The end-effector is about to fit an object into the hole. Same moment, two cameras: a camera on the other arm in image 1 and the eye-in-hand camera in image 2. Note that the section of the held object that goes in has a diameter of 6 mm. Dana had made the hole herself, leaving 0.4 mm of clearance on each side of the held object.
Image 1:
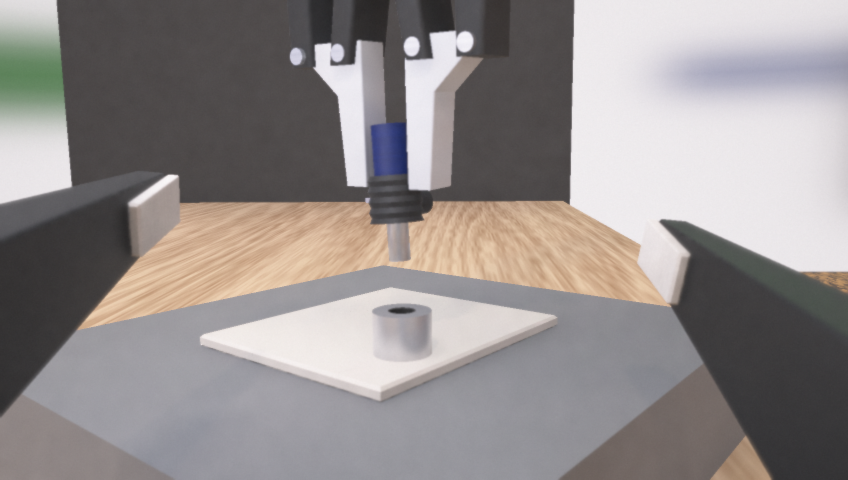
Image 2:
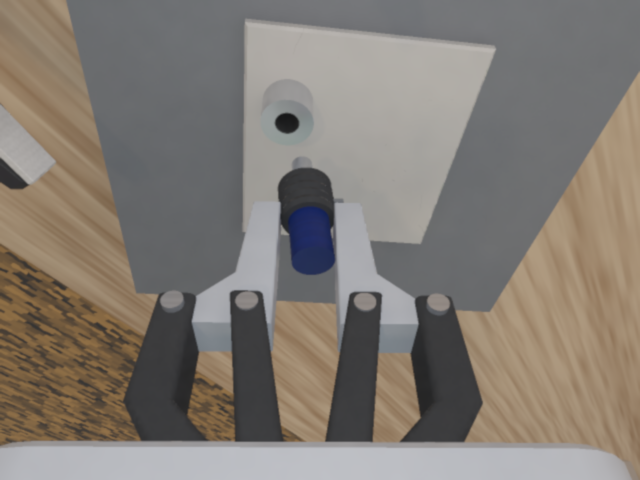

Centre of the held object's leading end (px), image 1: (400, 260)
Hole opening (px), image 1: (401, 310)
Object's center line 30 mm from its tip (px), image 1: (392, 150)
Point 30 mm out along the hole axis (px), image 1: (400, 198)
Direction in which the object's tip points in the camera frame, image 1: [0.07, 0.99, 0.09]
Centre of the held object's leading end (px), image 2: (301, 164)
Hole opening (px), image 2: (287, 123)
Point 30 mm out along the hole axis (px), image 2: (284, 189)
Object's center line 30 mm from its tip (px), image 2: (310, 240)
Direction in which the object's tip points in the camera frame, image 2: [-0.10, -0.73, 0.67]
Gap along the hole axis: 12.4 mm
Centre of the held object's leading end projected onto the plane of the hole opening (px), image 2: (301, 138)
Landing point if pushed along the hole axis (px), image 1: (400, 304)

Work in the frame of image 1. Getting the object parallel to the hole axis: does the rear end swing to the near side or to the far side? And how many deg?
Near side, 3°

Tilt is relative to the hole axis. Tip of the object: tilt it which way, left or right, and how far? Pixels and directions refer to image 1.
3° to the left

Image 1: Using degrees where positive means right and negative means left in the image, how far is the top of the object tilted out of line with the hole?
-3°

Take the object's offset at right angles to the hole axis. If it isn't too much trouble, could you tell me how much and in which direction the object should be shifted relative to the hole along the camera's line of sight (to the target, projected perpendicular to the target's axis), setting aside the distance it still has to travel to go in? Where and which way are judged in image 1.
7.0 mm toward the camera
